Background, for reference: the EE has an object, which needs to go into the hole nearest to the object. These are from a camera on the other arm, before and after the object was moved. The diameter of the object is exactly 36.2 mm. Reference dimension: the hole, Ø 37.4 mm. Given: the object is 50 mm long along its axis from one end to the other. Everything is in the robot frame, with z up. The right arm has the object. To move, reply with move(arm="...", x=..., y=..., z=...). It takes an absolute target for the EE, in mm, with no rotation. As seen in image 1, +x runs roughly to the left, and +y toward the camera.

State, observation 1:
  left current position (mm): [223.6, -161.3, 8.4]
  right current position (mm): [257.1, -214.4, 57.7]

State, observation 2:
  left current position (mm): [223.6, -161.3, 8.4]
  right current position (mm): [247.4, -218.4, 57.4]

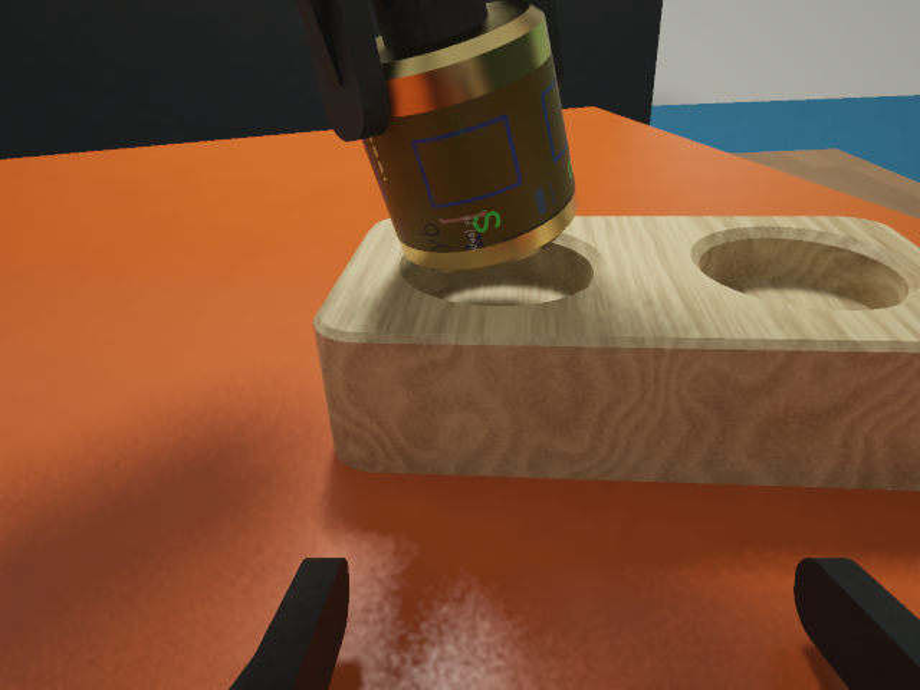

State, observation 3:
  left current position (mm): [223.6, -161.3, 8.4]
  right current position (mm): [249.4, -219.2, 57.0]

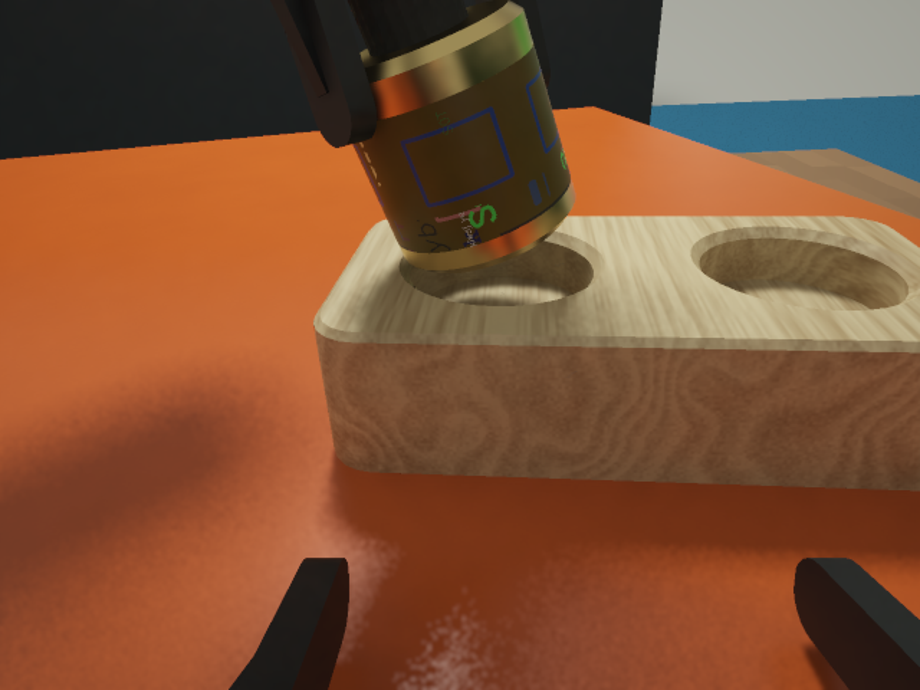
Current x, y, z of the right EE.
[249.4, -219.2, 57.0]
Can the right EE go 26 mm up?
move(arm="right", x=249.4, y=-219.2, z=83.0)
